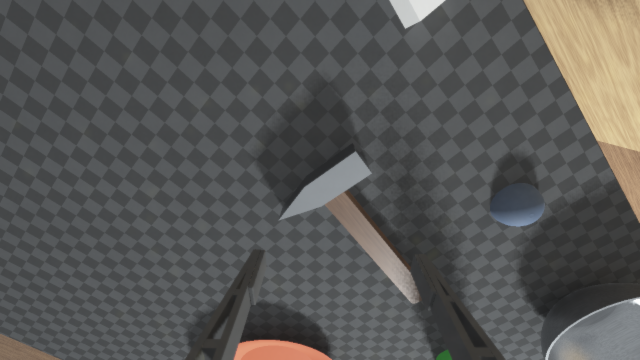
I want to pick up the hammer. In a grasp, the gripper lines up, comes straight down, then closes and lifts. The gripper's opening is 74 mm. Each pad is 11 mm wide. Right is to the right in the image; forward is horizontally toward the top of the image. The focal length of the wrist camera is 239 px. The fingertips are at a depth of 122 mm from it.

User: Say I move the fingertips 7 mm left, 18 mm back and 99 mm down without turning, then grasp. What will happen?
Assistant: The fingers miss it, and close on air.

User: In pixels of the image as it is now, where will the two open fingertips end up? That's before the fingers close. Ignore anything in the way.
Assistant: [284, 195] and [365, 197]

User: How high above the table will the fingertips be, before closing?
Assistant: 29 mm

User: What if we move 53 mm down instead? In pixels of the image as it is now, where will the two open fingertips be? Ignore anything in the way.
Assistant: [282, 204] and [386, 207]

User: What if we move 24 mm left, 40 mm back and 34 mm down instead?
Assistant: [248, 266] and [352, 269]

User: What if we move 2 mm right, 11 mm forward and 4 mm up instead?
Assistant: [265, 246] and [421, 250]

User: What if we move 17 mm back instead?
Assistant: [269, 283] and [406, 287]
